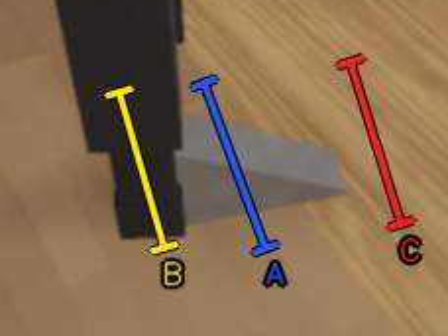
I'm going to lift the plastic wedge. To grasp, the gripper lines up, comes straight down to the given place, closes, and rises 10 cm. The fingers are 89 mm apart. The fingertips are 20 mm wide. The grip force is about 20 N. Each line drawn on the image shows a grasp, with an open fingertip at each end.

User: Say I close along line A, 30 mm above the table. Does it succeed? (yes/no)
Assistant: yes
